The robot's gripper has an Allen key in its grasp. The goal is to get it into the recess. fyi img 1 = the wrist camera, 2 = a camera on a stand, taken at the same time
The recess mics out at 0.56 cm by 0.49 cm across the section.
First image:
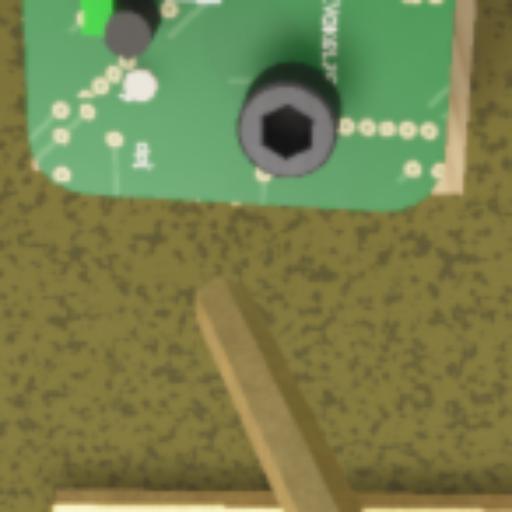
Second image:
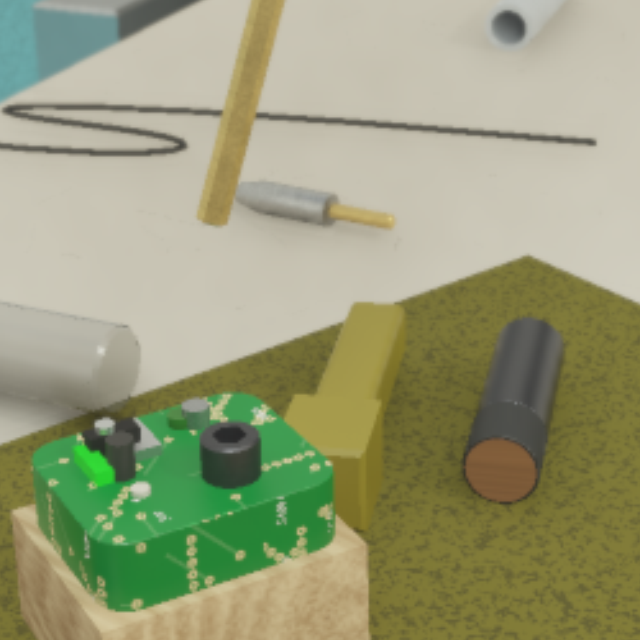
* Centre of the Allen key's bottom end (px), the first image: (221, 301)
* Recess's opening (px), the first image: (286, 131)
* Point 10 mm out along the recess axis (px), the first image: (277, 168)
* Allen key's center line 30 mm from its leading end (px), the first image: (312, 491)
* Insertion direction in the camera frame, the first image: [0.06, -0.47, 0.88]
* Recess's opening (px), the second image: (229, 434)
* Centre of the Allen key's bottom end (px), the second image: (211, 222)
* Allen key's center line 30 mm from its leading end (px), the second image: (261, 26)
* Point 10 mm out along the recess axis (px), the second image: (226, 376)
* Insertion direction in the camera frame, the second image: [0.05, 0.95, 0.32]
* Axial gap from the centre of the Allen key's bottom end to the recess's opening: 0.0367 m
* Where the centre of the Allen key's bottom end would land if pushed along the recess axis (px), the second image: (223, 442)
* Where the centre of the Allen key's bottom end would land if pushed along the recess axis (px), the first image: (266, 146)
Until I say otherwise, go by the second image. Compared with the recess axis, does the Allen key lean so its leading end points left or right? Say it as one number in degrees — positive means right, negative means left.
-17
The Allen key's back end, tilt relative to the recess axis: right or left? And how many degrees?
Right, 17°
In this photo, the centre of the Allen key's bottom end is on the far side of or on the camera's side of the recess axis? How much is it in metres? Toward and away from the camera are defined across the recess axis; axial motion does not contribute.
Camera's side, 0.0022 m
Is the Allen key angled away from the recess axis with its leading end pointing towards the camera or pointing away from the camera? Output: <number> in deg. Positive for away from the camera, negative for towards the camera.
-7
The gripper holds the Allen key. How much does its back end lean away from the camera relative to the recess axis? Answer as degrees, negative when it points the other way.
+7
